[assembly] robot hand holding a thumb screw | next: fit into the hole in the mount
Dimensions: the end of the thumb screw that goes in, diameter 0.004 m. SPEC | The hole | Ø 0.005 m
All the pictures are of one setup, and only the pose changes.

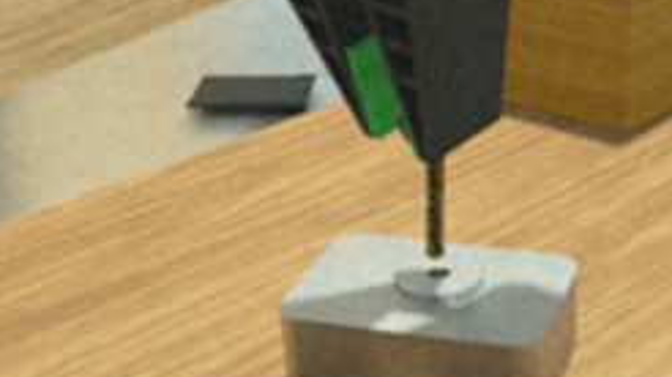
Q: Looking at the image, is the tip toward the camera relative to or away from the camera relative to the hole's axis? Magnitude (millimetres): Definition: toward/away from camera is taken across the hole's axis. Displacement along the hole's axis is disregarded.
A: 1.4 mm toward
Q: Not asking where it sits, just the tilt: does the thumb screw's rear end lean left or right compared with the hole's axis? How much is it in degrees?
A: 3° right
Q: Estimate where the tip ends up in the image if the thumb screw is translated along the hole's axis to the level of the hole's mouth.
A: [435, 276]

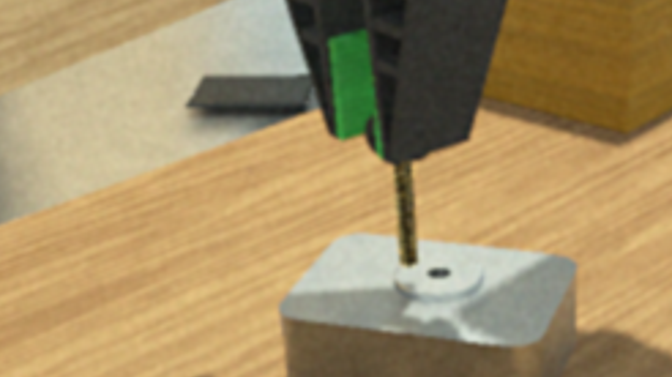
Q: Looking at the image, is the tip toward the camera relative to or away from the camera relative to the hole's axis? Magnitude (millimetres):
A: 3.8 mm toward
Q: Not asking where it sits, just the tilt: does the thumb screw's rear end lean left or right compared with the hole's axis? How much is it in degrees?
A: 0°
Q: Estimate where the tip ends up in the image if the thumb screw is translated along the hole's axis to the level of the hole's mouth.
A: [410, 283]

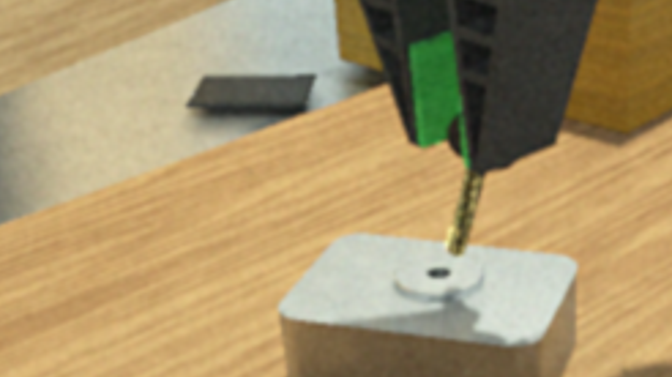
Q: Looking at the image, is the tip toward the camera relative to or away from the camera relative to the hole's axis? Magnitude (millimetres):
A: 5.2 mm toward
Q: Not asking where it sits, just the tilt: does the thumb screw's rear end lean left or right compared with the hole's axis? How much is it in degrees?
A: 13° right
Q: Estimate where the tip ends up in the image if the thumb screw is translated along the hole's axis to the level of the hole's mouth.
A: [457, 284]

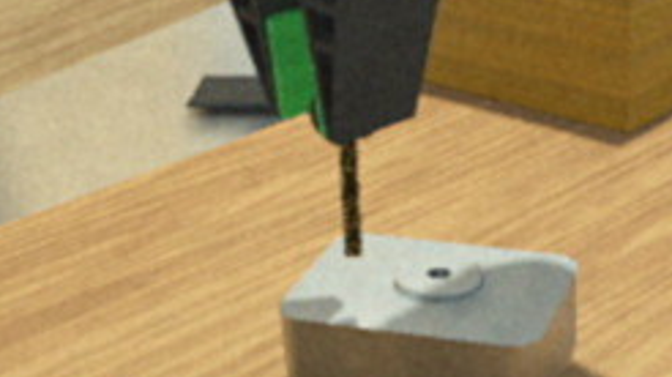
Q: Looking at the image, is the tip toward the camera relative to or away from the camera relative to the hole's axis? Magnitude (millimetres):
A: 10.7 mm toward
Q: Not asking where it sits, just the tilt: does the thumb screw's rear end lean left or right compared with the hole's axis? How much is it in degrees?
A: 1° right
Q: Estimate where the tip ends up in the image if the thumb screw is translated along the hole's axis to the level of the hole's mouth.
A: [357, 303]

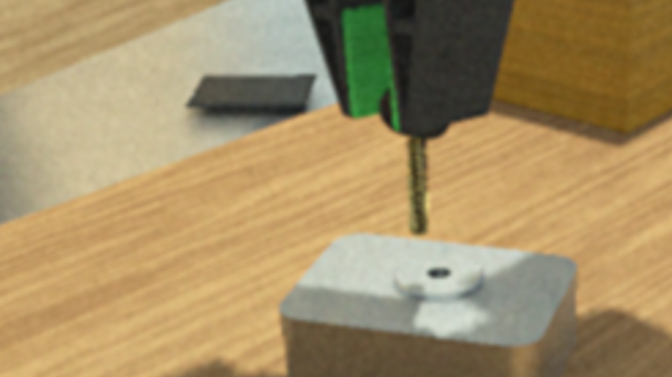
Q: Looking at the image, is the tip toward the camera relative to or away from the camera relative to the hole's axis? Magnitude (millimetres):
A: 2.2 mm toward
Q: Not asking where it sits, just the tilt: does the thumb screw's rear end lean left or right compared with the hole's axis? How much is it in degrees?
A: 2° right
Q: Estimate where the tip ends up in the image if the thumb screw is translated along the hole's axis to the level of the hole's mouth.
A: [421, 278]

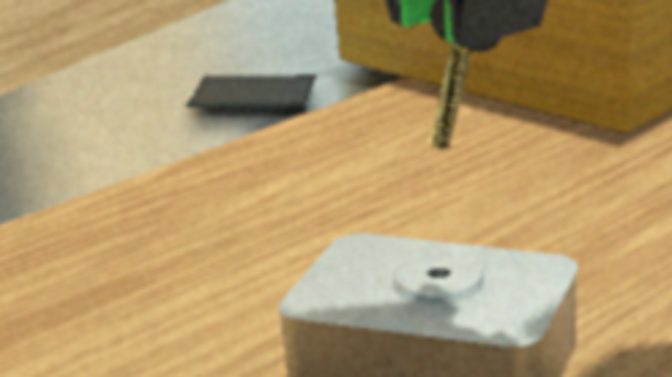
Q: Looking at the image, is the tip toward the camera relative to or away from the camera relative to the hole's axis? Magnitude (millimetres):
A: 2.9 mm away
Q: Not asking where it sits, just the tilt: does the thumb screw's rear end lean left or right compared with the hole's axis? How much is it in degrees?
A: 13° right
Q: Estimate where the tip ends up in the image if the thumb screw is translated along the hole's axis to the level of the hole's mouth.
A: [445, 266]

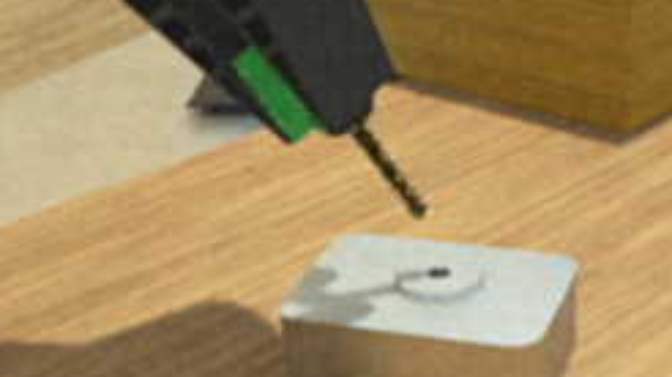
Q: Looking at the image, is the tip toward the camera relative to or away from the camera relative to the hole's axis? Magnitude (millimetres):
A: 3.4 mm away
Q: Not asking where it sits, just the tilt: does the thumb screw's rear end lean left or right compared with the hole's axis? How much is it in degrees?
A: 33° left
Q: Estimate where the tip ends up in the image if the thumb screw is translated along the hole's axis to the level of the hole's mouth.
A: [426, 265]

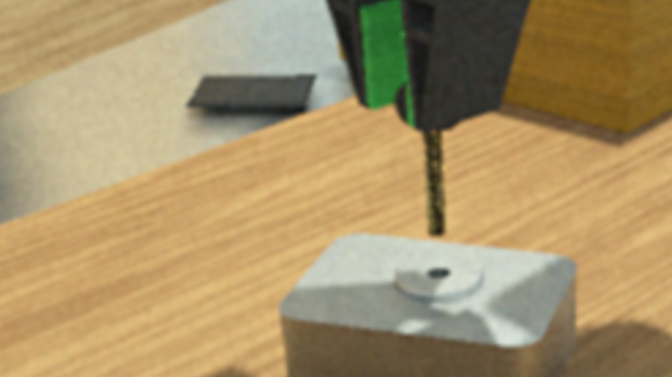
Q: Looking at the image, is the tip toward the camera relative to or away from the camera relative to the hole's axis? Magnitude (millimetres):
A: 0.0 mm
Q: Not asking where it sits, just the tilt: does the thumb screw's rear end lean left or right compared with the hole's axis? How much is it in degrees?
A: 0°
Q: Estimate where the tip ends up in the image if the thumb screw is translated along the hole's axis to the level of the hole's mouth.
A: [439, 272]
